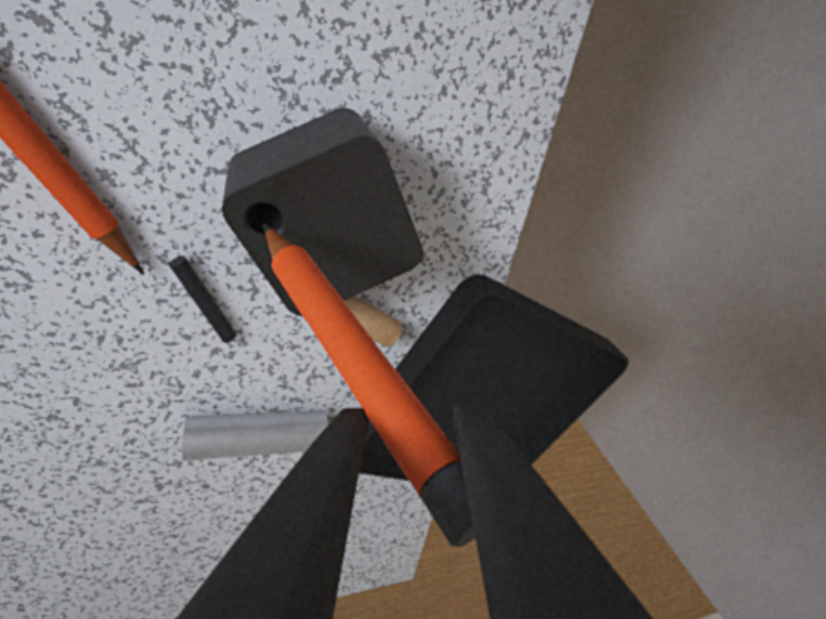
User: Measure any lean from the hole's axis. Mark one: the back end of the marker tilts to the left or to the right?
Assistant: right
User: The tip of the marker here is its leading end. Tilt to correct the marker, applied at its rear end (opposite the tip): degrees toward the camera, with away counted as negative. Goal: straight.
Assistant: 5°
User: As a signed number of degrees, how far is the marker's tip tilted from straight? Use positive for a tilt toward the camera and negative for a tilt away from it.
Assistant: +5°
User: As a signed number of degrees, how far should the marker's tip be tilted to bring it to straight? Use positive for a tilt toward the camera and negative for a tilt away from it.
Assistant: -5°
